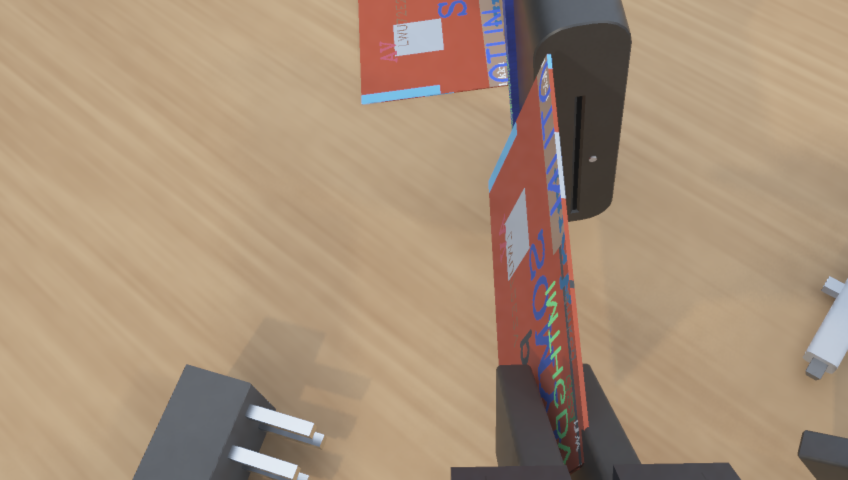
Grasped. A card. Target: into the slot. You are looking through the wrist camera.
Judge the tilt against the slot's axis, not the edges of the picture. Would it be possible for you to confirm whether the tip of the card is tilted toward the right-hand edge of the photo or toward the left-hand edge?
It is tilted toward the right-hand edge.

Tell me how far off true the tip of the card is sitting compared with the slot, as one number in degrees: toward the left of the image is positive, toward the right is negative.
-5°

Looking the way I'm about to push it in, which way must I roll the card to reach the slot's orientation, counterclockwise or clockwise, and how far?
Counterclockwise, 17°.

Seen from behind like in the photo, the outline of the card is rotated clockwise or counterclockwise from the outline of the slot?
clockwise

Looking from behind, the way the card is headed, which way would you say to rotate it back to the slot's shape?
Counterclockwise.

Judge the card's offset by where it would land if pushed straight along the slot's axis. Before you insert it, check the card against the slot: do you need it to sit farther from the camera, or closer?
Farther

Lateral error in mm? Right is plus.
-13 mm

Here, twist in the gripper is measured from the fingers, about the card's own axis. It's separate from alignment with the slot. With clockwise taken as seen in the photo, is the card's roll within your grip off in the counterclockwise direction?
No

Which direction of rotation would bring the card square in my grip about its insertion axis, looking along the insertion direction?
Counterclockwise

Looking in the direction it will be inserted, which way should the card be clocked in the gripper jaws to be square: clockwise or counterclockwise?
Counterclockwise
